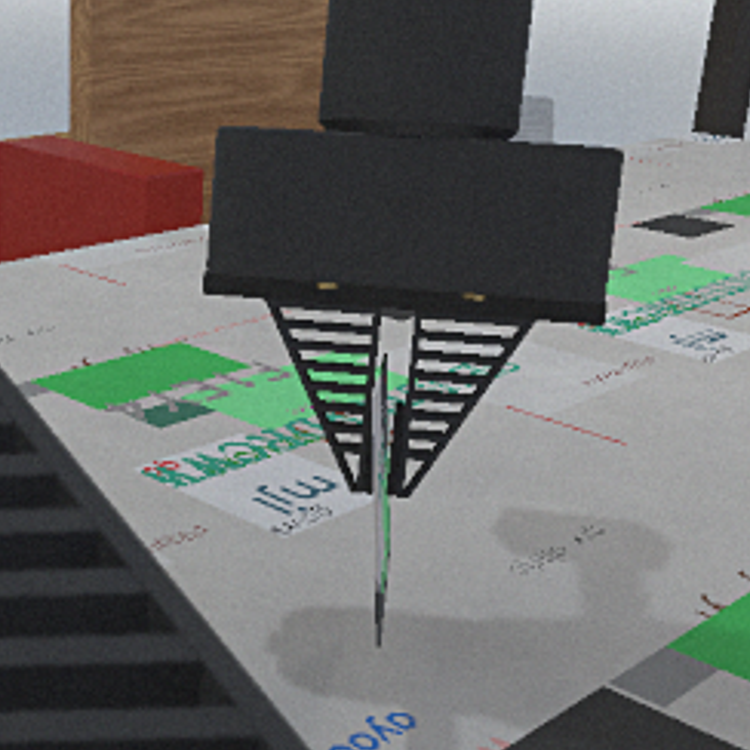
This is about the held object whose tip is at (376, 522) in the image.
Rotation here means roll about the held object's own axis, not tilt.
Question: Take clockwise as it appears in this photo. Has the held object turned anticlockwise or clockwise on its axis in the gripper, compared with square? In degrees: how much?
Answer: 6.5° anticlockwise
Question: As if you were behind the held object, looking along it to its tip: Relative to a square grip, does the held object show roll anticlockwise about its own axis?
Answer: No
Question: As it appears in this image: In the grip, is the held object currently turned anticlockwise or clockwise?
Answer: Anticlockwise
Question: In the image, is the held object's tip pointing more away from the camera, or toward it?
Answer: Toward
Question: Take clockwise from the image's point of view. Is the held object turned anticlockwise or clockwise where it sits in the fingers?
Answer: Anticlockwise
